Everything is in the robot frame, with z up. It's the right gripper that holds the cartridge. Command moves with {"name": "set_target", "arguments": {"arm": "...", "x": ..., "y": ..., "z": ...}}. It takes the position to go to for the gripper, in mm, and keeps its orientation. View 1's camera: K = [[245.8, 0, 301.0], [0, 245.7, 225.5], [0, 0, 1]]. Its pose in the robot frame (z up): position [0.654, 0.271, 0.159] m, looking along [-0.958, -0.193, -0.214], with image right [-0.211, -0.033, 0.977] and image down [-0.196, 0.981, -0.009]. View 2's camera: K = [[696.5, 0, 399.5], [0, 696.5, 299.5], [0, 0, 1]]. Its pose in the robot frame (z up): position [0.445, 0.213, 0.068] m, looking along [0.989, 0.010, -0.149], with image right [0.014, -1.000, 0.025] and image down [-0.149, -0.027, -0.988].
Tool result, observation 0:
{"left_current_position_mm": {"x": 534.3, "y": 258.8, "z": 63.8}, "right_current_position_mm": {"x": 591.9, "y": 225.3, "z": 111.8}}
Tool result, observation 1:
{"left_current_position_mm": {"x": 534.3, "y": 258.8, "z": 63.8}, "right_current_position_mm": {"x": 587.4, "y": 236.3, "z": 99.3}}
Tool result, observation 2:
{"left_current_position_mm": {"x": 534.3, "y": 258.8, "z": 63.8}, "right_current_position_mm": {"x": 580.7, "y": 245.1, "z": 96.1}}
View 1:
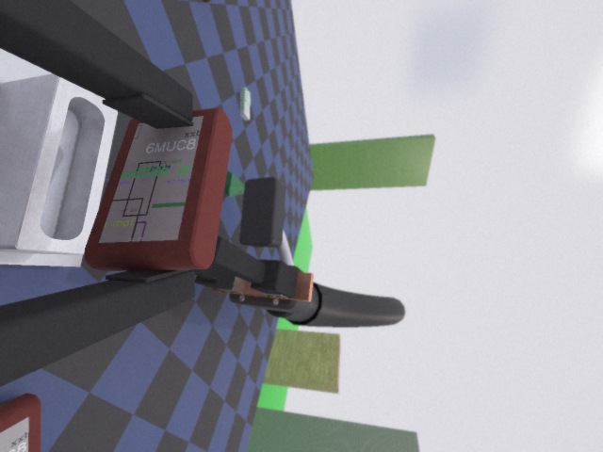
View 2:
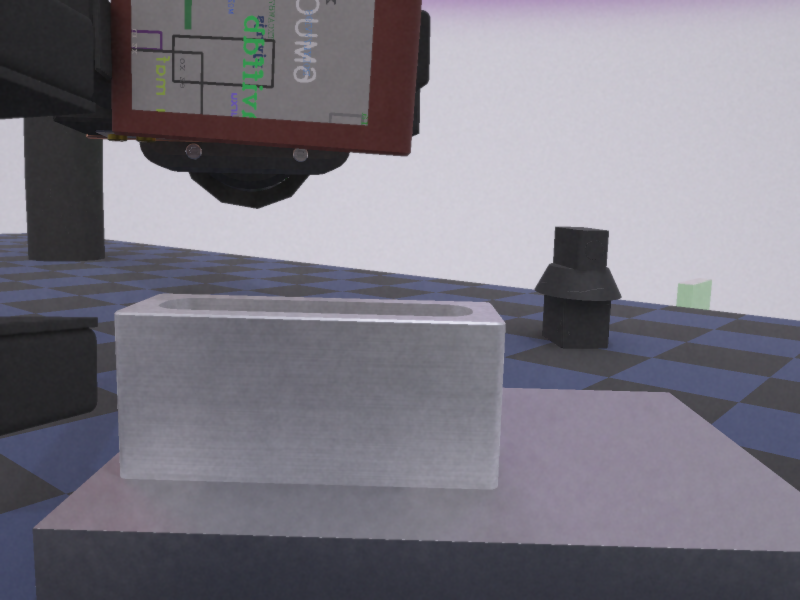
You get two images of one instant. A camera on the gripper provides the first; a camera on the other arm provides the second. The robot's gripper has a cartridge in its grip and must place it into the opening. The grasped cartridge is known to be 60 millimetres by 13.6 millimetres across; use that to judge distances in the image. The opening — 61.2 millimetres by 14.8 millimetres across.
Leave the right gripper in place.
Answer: {"name": "set_target", "arguments": {"arm": "right", "x": 580.7, "y": 245.1, "z": 96.1}}
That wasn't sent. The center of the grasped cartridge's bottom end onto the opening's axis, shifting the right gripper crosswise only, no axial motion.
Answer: {"name": "set_target", "arguments": {"arm": "right", "x": 576.7, "y": 232.9, "z": 96.1}}
